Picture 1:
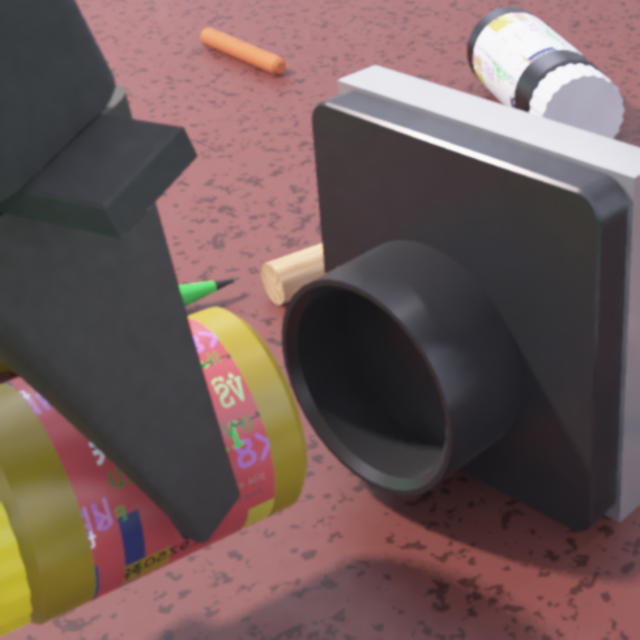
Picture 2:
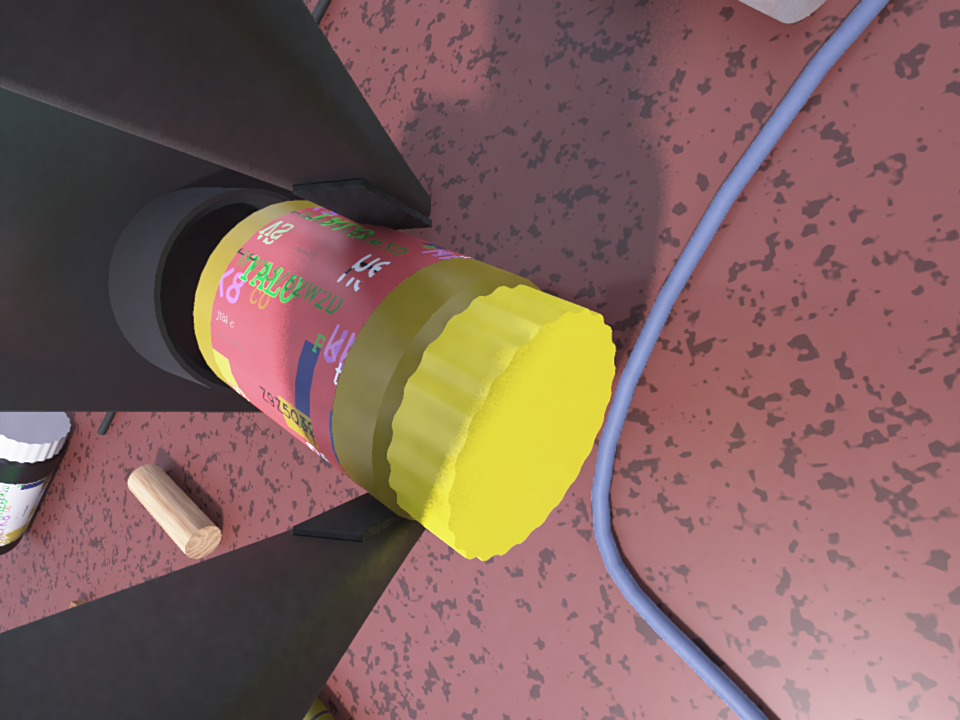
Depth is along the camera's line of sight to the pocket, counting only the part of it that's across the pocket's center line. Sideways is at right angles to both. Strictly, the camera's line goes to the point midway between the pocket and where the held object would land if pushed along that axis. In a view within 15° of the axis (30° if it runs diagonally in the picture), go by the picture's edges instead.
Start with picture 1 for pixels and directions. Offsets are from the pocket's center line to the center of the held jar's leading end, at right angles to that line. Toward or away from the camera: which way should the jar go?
Away from the camera
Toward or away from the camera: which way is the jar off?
Toward the camera
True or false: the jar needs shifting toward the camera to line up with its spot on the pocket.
False
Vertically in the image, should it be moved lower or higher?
Lower
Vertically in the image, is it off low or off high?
High
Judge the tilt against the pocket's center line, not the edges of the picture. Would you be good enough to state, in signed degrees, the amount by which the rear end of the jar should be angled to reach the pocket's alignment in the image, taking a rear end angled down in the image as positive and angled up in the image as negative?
+8°
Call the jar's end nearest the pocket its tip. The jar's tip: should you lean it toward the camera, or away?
away
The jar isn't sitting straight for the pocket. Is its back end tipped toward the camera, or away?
Away
